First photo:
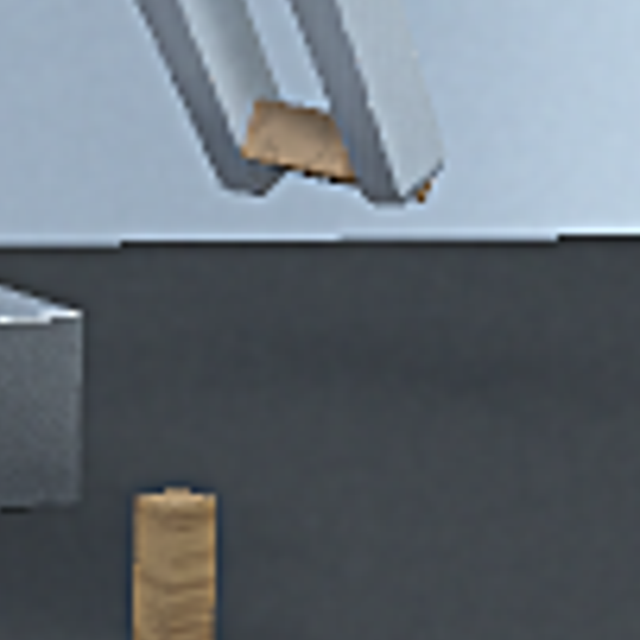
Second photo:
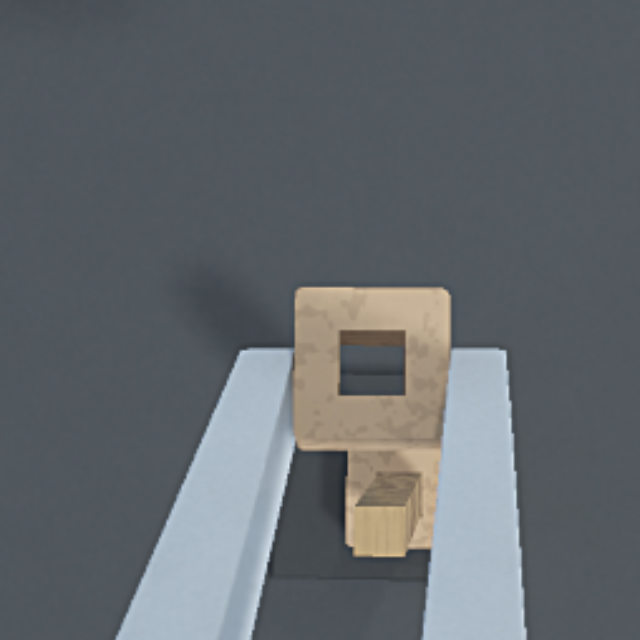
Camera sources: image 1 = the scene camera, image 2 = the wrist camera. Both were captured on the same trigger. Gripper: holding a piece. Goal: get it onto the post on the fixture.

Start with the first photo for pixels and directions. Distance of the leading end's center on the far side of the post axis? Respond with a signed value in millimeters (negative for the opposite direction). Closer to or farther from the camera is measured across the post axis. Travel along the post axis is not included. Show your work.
Leading end at (332, 180), post at (176, 498)
Gap along the axis ≈ 35.2 mm
Pushed straight on, it lands at (321, 474)
Its miss has a component of 24.4 px away from the camera
Scale that way ≈ 1.68 px/mm
Offset = 24.4 / 1.68 = 14.5 mm
Answer: +14.5

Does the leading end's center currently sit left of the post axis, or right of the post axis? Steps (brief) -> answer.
Leading end at (332, 180), post at (176, 498)
Gap along the axis ≈ 35.2 mm
Pushed straight on, it lands at (321, 474)
Its miss has a component of 144.6 px right
Scale that way ≈ 8.56 px/mm
Offset = 144.6 / 8.56 = 16.9 mm
Answer: Right

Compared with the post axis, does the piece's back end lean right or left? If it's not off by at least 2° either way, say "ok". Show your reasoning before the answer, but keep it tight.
Leading end at (332, 180)
10 mm back along its center line: (356, 95)
If it were straight, that would be at (335, 93)
The difference has a component of 21.2 px right
At about 8.78 px/mm, that's 21.2 / 8.78 = 2.4 mm
Its back end leans asin(2.4 / 10) = 14° that way, so its leading end points left
Answer: Right

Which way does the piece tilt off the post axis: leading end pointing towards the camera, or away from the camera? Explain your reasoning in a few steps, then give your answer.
If it were straight, the piece would be seen about 83° from end-on
It's seen about 92° from end-on
Its back end leans 92 - 83 = 9° away from the camera, so its leading end points towards the camera
Answer: Towards

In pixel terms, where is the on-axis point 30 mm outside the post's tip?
(182, 241)

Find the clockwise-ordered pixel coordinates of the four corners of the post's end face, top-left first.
(135, 498), (177, 490), (216, 498), (175, 506)

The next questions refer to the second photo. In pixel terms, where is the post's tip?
(379, 531)

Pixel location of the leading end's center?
(372, 377)

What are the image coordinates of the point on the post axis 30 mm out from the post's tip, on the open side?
(358, 570)

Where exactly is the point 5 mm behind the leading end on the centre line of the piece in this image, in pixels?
(372, 367)

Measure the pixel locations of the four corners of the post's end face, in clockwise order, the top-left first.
(354, 505), (405, 506), (404, 556), (353, 555)

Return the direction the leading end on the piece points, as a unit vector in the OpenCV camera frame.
[-0.10, 0.22, 0.97]

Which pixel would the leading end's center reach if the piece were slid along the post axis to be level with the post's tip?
(395, 363)

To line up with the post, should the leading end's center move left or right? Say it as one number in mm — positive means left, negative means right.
+2.2

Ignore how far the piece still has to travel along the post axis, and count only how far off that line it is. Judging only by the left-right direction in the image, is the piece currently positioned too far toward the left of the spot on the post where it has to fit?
No
